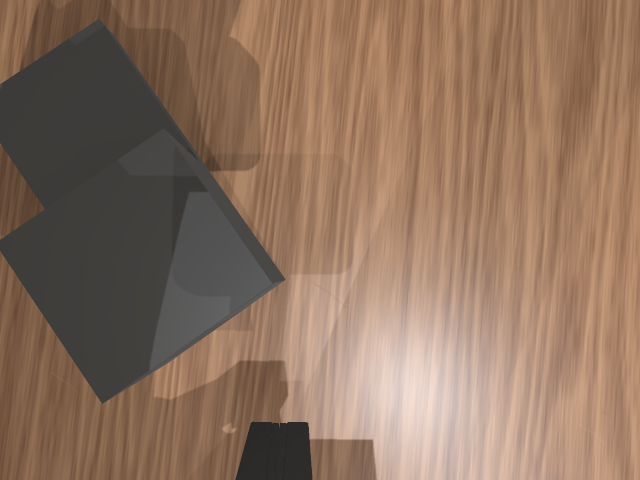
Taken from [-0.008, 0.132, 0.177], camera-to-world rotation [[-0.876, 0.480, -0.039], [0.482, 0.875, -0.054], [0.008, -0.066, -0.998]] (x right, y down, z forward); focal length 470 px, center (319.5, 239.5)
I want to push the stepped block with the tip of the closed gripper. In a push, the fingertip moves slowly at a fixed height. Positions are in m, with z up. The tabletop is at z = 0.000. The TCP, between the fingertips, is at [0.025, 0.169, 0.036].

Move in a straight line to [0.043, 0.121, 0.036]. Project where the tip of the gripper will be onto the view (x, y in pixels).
[149, 321]

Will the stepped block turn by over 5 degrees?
Yes.

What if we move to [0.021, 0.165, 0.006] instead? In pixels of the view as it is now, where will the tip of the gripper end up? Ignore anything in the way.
[289, 390]

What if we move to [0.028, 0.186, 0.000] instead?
[301, 448]

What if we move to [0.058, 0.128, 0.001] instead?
[154, 346]

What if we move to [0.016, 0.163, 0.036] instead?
[296, 404]

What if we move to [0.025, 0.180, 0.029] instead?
[299, 461]
